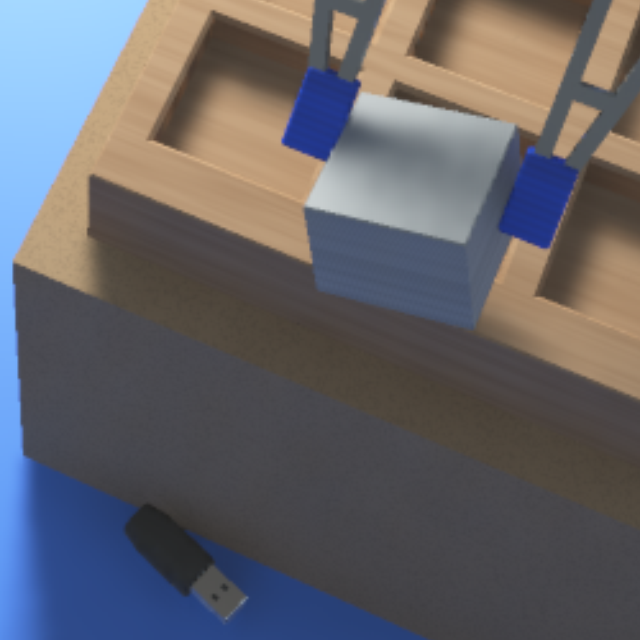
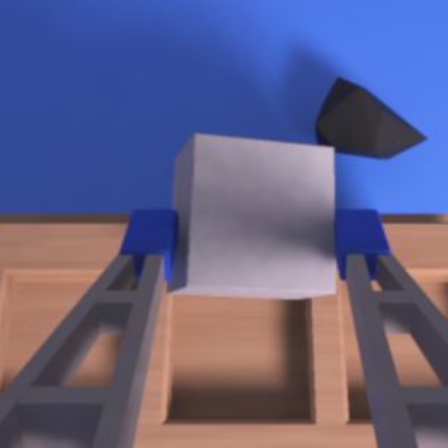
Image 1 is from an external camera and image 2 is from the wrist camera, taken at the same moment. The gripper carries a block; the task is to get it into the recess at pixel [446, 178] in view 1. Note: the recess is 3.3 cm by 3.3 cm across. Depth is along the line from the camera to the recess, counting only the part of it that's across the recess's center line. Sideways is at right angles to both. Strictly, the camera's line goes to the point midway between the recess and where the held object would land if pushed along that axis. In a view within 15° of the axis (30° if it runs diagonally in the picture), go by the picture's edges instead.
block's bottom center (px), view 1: (421, 250)
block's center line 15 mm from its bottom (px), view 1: (415, 199)
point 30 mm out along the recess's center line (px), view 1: (470, 107)
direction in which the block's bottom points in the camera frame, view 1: [0.21, 0.73, 0.65]
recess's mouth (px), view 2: (239, 342)
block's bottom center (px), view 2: (234, 229)
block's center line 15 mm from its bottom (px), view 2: (252, 219)
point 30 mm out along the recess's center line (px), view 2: (236, 318)
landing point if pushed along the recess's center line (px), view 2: (236, 244)
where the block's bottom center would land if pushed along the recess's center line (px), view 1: (412, 277)
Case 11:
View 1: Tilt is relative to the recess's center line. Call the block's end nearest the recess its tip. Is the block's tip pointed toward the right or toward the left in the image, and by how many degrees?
Toward the right, 15°
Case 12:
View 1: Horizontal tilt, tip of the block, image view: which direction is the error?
Right
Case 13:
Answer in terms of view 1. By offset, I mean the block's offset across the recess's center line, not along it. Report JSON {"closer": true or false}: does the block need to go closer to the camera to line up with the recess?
{"closer": false}
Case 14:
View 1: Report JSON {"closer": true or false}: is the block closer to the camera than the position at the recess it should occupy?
{"closer": true}
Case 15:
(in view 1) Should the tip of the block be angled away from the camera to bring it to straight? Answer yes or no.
yes
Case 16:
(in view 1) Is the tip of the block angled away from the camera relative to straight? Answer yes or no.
no
